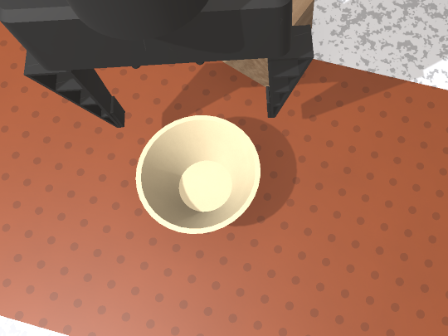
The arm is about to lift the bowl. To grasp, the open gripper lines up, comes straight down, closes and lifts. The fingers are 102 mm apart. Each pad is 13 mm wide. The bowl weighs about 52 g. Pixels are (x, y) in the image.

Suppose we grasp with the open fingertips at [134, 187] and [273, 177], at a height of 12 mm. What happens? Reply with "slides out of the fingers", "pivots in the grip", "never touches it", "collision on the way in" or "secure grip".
secure grip
